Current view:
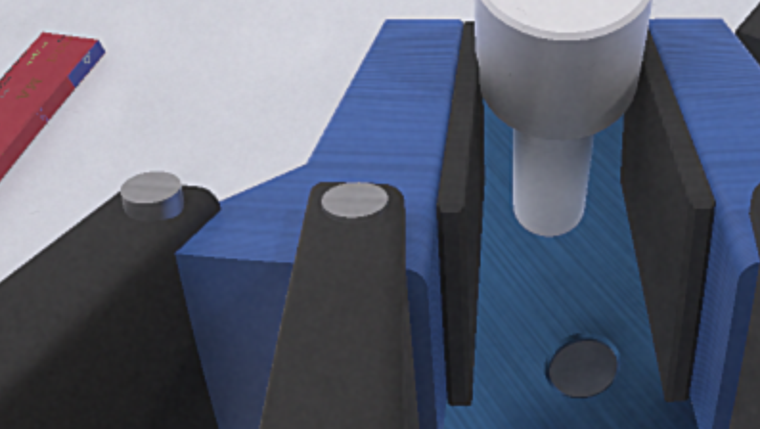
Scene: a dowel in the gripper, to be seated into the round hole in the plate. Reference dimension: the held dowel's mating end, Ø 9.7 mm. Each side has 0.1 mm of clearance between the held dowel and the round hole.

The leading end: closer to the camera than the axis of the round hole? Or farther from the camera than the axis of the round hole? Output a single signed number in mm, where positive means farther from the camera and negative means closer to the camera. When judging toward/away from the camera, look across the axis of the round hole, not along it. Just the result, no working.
14.8

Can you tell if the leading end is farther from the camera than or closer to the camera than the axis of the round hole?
farther

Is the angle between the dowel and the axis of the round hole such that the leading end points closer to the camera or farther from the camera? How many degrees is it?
farther, 14°

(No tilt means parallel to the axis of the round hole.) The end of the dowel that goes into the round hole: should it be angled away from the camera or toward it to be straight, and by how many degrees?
Toward the camera, 14°

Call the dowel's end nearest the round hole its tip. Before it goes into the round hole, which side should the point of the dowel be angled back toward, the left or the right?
It should be angled back toward the right.

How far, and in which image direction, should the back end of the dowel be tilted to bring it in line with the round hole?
9° to the left
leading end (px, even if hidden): [548, 207]
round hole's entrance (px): [582, 365]
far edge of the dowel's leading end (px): [542, 184]
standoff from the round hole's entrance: 19.5 mm
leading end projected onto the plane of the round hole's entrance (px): [570, 282]
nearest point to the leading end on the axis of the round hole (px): [560, 296]
